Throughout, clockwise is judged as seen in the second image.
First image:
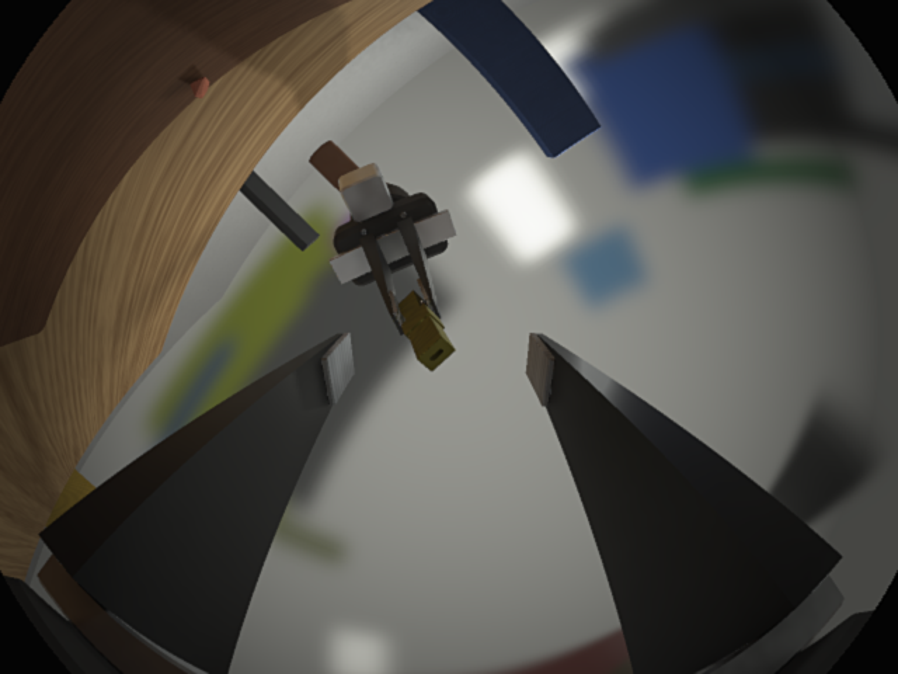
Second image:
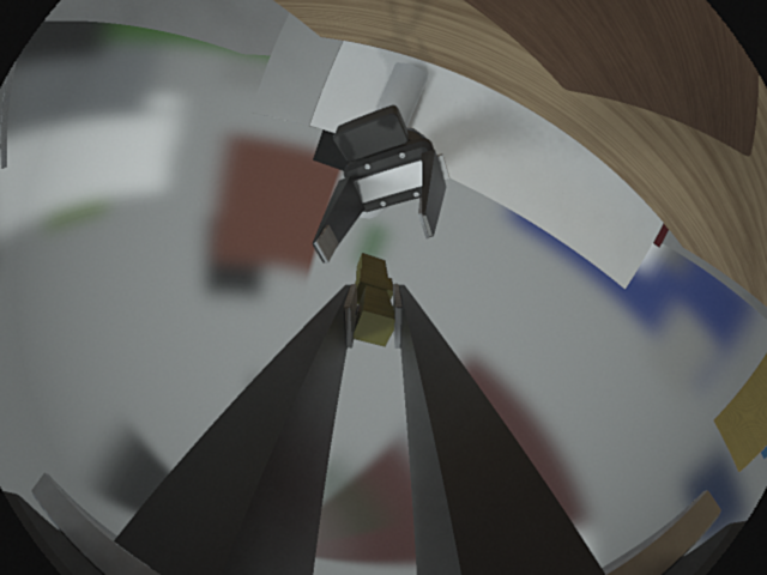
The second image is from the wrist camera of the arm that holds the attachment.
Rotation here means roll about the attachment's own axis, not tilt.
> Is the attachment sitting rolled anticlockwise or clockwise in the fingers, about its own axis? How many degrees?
Clockwise, 21 degrees
